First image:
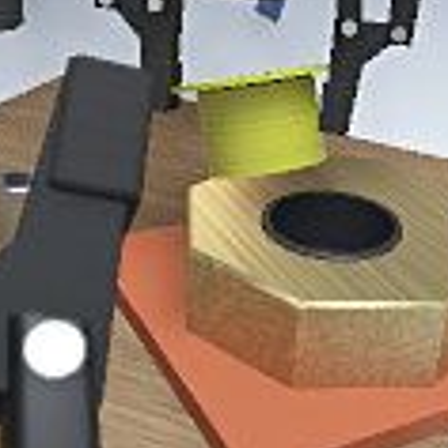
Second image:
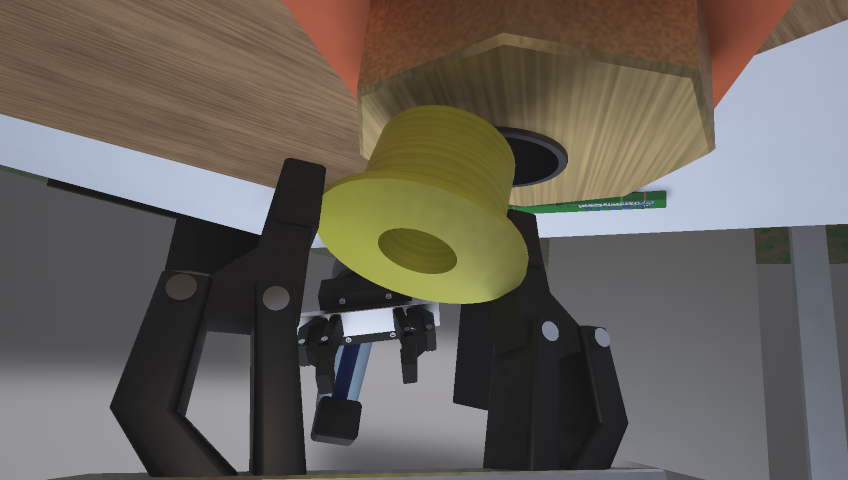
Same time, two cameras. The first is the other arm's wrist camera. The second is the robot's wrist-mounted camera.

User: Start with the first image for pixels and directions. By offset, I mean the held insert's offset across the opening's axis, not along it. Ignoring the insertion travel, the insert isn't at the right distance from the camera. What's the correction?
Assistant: Bring it closer to the camera.
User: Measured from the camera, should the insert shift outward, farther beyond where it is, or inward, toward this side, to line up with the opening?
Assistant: Inward
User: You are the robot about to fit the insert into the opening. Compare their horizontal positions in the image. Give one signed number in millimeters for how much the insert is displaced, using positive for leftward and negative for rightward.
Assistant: +22 mm
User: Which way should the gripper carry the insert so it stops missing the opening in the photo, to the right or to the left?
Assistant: It should carry it to the right.
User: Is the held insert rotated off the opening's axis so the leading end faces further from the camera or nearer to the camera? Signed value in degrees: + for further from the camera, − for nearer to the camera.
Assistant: -17
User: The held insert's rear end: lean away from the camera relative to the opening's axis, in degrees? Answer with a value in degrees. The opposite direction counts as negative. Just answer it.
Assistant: 17
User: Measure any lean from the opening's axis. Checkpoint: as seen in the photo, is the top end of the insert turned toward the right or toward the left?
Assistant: left
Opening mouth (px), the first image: (332, 220)
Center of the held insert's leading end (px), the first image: (268, 166)
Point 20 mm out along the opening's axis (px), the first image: (338, 163)
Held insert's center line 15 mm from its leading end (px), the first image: (261, 121)
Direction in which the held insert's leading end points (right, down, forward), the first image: [0.15, 0.97, 0.19]
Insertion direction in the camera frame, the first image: [-0.10, 0.88, 0.46]
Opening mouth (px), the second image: (495, 164)
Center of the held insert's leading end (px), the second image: (445, 162)
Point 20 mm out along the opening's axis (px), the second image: (490, 223)
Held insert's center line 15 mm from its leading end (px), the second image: (432, 204)
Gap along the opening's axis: 10 mm
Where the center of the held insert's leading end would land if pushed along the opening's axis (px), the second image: (448, 129)
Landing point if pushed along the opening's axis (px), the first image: (267, 193)
